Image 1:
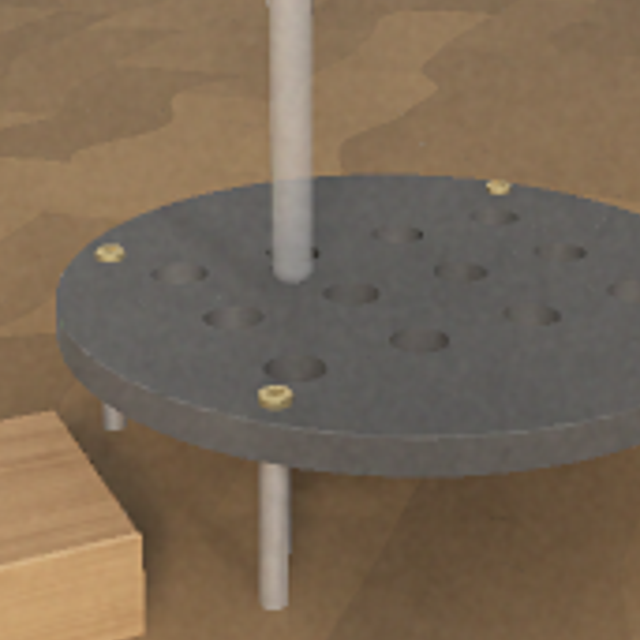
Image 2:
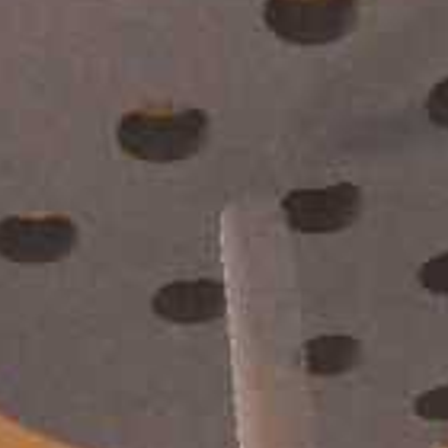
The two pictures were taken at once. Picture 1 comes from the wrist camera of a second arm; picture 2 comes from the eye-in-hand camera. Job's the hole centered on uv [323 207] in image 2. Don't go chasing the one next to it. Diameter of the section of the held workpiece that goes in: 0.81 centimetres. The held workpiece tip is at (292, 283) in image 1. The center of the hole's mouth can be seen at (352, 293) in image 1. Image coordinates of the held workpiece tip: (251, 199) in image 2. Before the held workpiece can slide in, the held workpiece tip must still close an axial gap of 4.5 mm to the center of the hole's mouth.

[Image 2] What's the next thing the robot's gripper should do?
Shift the held workpiece 8.7 mm right and 9.8 mm to the far side. Then push it straight in.
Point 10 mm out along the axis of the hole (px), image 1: (352, 246)
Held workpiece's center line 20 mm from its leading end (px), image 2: (267, 341)
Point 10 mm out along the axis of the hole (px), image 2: (332, 273)
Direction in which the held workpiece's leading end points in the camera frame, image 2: [-0.12, -0.73, 0.67]
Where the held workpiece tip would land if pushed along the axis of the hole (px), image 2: (248, 169)
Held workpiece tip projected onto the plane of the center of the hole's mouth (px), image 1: (292, 304)
